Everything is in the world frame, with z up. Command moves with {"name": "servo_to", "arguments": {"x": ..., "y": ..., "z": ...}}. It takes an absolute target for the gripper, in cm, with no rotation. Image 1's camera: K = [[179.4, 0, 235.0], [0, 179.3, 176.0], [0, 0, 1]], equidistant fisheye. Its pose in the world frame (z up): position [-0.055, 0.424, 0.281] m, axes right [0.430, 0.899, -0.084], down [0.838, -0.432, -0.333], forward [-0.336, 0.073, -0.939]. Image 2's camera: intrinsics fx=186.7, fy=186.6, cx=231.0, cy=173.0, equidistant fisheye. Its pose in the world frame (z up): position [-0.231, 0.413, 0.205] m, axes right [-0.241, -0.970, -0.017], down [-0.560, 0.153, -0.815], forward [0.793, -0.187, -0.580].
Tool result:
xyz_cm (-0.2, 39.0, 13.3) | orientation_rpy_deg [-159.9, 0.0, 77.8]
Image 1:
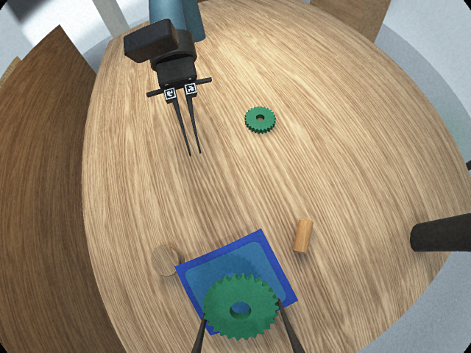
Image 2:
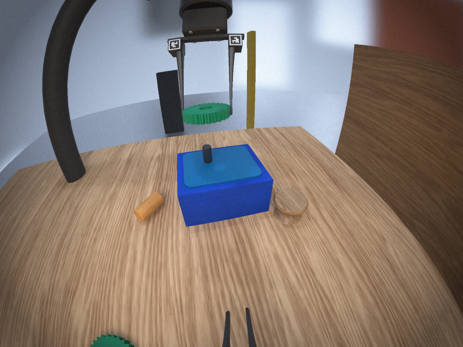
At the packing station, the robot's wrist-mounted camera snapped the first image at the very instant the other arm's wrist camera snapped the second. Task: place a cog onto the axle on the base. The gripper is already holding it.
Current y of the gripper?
39.0 cm
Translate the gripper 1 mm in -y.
{"name": "servo_to", "arguments": {"x": -0.2, "y": 38.9, "z": 13.3}}
